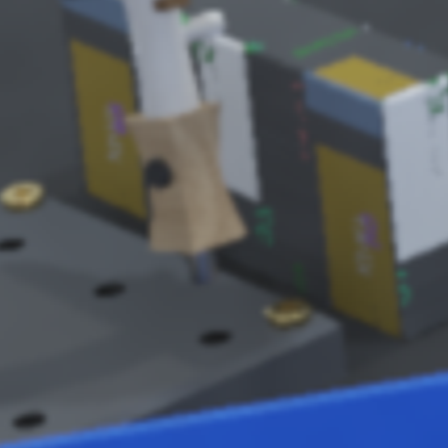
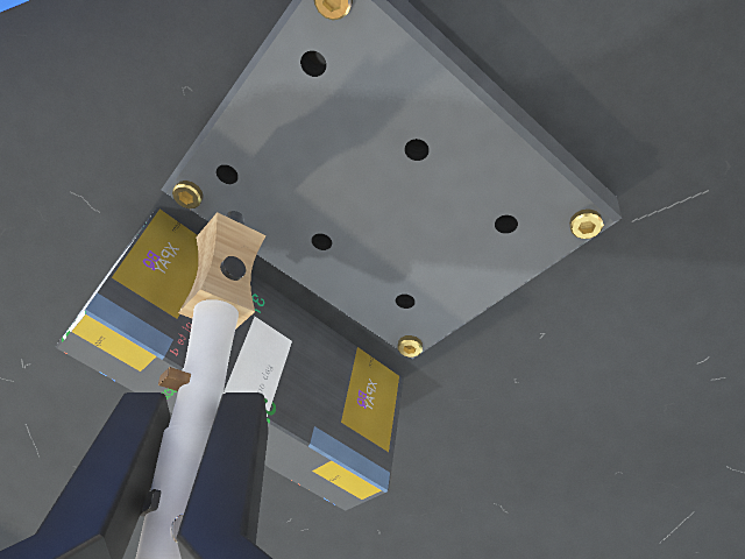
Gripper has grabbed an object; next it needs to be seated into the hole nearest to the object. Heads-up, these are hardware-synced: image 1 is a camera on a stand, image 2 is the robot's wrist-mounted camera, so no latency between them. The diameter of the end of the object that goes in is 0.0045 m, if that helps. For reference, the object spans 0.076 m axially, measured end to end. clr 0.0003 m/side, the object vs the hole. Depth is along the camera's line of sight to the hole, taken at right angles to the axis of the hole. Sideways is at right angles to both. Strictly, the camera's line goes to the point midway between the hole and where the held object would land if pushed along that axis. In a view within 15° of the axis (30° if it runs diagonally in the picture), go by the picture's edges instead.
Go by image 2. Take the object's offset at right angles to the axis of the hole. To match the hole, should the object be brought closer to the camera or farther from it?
Closer
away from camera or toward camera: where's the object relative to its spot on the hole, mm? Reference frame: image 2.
away from camera, 4.7 mm
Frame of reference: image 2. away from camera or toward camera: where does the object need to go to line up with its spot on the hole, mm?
toward camera, 4.7 mm
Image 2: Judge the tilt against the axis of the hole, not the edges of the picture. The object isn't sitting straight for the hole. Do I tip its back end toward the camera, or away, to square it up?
Toward
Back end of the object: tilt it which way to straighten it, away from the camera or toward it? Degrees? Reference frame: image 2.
Toward the camera, 5°
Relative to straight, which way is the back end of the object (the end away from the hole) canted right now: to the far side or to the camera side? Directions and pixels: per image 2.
Far side
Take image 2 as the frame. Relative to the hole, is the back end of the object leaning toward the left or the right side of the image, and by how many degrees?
Toward the right side, 12 degrees
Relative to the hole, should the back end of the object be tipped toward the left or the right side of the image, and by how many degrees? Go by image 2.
Toward the left side, 12 degrees
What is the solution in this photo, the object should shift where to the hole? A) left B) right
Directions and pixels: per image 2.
A
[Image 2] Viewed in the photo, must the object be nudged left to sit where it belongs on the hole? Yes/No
Yes
